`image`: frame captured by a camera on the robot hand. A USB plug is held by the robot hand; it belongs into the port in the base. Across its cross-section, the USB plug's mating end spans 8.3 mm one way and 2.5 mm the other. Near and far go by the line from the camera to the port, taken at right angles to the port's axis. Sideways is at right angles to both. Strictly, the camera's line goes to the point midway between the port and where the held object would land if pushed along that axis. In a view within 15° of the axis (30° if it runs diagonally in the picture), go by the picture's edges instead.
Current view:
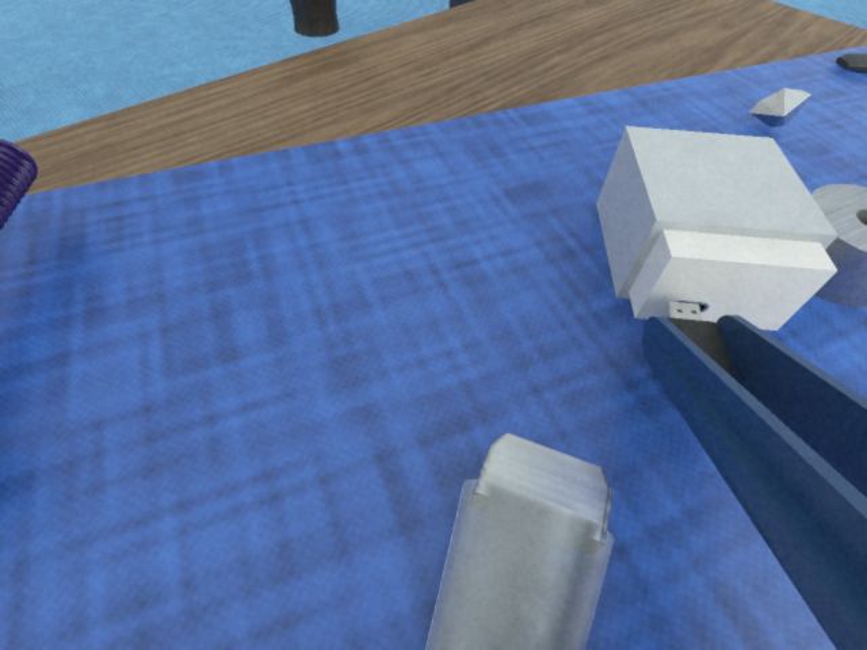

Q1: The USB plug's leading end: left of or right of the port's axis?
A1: left
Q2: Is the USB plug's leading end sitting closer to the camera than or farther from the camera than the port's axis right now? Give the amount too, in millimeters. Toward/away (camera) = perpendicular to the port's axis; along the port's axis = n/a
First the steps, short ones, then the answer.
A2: Tip at [682, 305], port at [688, 307]
Gap along the axis ≈ 1.8 mm
Pushed straight in, it lands at [680, 300]
Its miss has a component of 8.5 px closer to the camera
Scale that way ≈ 2.22 px/mm
Offset = 8.5 / 2.22 = 3.8 mm
So: 3.8 mm closer
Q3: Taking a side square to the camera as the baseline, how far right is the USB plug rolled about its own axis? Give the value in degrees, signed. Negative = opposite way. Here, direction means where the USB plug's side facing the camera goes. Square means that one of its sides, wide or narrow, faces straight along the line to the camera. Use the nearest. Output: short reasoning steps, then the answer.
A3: Across its tip, its midline runs from [667, 303] to [698, 306]
Square to the camera, that would run from [666, 308] to [699, 301]
So it's rolled about 29° right
So: 29
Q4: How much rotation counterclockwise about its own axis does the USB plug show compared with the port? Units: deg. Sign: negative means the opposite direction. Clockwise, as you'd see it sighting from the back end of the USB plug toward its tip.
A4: 3
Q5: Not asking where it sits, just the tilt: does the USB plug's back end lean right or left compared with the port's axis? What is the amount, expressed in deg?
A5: 3° left
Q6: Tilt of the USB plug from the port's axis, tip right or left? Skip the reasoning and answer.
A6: right
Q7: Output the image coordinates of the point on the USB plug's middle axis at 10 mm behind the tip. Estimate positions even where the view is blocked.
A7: [689, 334]
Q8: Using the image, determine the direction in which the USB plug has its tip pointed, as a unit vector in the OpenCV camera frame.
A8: [0.13, -0.77, 0.62]
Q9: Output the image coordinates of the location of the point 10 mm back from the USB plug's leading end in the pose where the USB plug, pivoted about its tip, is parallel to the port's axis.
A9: [691, 334]
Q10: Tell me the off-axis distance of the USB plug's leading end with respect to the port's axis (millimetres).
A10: 4.1
